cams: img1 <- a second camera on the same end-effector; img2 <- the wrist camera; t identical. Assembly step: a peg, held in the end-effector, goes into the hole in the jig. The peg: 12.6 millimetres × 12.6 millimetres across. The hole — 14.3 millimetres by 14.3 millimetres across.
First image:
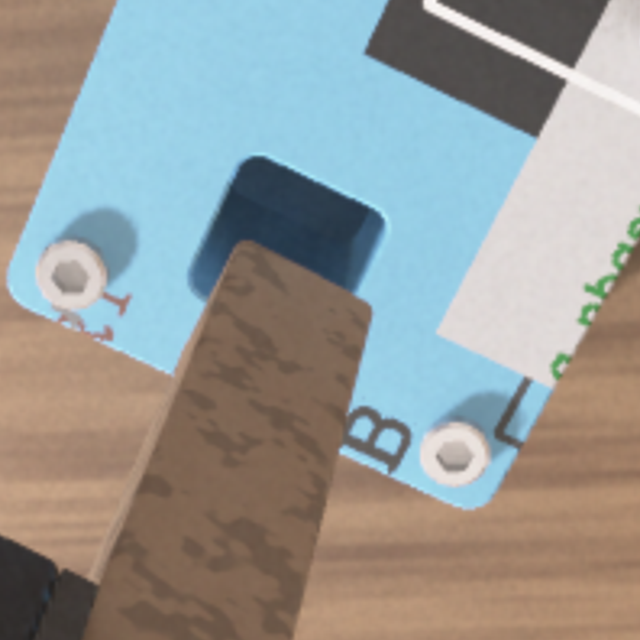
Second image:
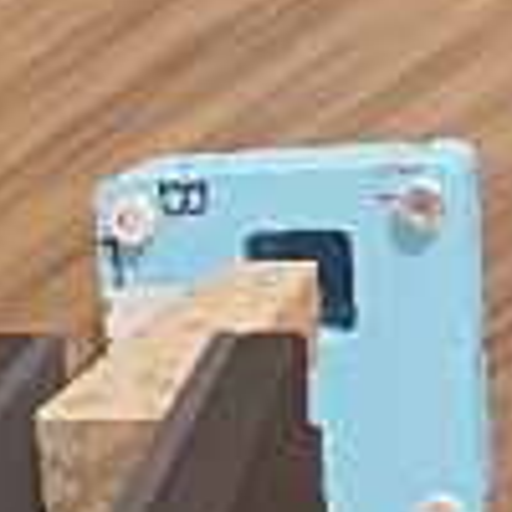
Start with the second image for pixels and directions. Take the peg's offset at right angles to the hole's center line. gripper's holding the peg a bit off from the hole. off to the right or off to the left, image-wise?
to the left
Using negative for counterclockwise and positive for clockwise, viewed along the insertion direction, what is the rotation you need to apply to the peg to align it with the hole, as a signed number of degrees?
-2°
